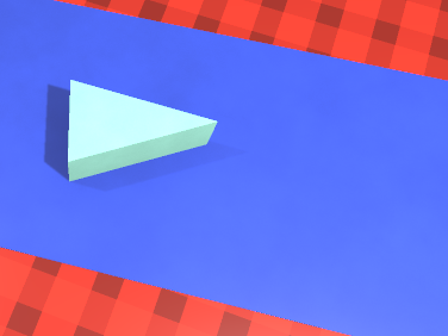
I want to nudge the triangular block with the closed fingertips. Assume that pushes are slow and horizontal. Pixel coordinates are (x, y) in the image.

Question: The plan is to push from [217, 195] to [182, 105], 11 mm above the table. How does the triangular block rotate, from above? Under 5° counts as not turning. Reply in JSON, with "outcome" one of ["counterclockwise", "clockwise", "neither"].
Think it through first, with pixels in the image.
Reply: In the image, it goes mostly up.
The center of mass is at [117, 132].
The push's line passes right of the center of mass.
Pushing up, right of the center of mass, turns it counterclockwise.
Answer: {"outcome": "counterclockwise"}
